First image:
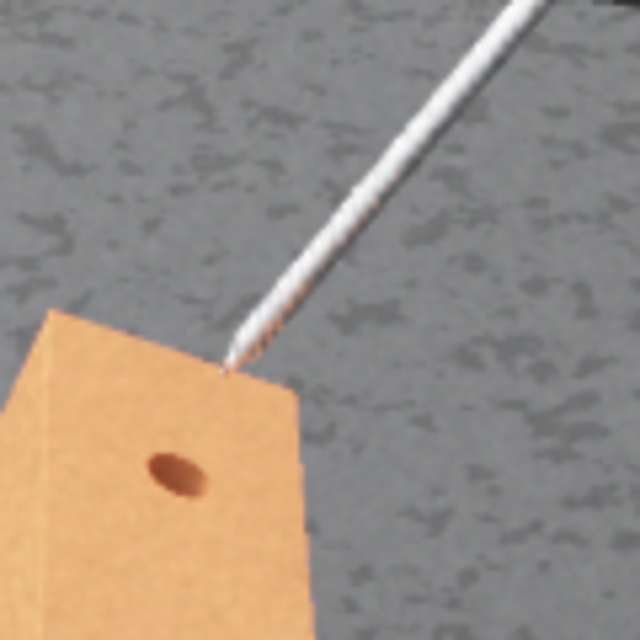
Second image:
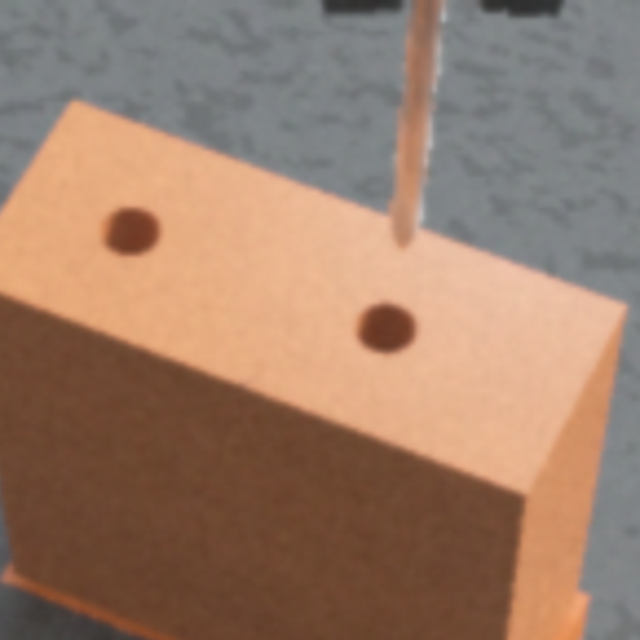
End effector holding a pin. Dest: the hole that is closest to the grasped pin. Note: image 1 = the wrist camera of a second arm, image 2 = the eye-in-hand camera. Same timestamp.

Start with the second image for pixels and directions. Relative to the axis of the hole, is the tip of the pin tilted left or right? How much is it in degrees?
Left, 1°
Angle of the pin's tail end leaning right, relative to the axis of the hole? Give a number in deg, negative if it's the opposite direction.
1
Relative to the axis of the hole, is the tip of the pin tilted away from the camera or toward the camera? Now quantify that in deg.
Away, 17°
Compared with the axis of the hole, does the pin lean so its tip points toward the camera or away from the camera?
Away
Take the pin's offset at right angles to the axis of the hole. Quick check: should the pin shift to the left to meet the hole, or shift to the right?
It should shift to the left.
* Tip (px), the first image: [222, 376]
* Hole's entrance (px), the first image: [179, 475]
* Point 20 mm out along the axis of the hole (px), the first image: [300, 234]
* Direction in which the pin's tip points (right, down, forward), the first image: [-0.59, 0.73, 0.35]
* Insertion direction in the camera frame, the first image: [-0.36, 0.77, 0.53]
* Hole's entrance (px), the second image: [386, 328]
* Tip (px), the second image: [402, 249]
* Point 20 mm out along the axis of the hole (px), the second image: [396, 104]
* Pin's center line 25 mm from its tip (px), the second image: [424, 44]
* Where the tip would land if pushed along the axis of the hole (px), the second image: [398, 330]
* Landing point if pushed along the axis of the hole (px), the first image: [176, 467]
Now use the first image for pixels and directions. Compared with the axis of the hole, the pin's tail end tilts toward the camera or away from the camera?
Away
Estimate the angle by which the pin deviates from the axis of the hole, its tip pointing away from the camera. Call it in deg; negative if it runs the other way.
-12
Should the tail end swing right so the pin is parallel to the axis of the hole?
No
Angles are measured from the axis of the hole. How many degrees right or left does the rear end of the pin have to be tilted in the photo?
13° left.
